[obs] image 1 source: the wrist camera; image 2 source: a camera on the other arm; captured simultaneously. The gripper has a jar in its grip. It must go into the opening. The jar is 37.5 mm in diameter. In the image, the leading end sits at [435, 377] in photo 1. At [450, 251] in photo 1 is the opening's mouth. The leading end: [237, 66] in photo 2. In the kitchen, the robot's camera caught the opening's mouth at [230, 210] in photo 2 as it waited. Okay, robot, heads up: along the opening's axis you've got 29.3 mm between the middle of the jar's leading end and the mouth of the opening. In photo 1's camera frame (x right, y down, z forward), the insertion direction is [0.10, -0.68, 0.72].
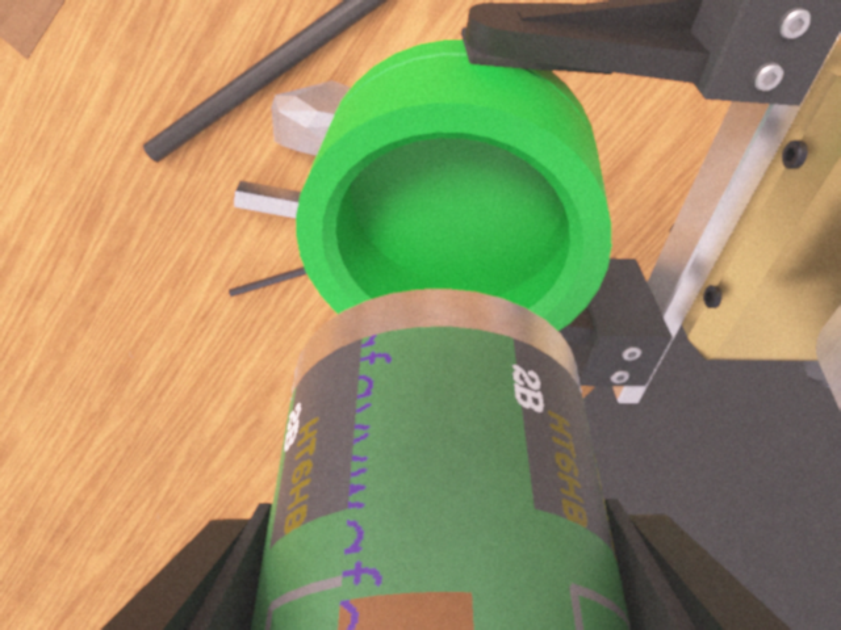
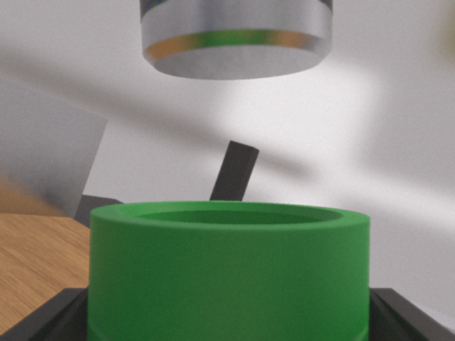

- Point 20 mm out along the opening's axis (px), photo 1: [440, 334]
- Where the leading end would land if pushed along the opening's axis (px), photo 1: [450, 248]
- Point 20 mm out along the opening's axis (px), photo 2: [232, 111]

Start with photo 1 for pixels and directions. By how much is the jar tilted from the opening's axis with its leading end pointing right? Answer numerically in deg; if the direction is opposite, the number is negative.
-6

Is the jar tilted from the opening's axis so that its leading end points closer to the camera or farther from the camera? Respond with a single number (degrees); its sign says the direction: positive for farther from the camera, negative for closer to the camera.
-3

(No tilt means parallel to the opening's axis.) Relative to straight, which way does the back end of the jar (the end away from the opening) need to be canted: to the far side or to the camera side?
Camera side
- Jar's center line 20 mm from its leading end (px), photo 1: [437, 513]
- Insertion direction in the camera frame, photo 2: [-0.02, 1.00, -0.01]
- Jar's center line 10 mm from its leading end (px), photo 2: [235, 16]

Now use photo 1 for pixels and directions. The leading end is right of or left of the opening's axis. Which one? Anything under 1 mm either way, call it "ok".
ok

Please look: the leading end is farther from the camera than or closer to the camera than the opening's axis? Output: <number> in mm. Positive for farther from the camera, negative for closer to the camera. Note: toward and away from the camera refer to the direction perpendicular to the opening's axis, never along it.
-1

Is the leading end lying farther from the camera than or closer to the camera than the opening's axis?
Closer
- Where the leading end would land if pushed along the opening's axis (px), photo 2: [234, 210]

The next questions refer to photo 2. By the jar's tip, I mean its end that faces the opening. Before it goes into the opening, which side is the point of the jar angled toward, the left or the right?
It's angled toward the right.

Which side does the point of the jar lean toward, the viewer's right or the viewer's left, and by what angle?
The viewer's right, 3°

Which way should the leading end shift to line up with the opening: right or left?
Left

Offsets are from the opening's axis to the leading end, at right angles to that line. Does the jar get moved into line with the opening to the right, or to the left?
left
